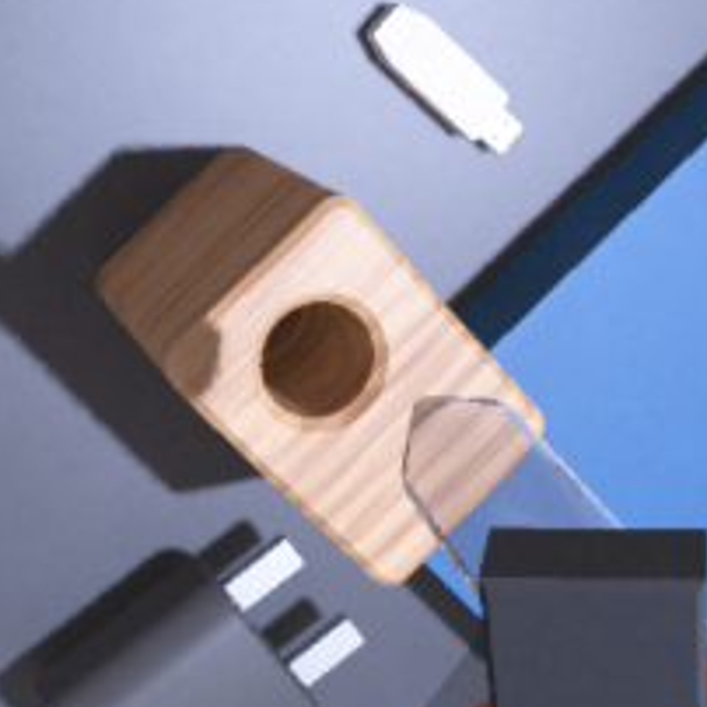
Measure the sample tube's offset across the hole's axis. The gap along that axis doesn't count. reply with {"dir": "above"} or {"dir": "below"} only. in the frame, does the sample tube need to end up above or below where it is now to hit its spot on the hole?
{"dir": "below"}

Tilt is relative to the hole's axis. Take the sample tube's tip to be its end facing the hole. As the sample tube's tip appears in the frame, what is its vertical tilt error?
Tip tilted up

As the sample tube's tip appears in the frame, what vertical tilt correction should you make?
Tip tilted down

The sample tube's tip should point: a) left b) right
a

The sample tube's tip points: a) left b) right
b

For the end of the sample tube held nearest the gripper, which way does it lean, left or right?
left
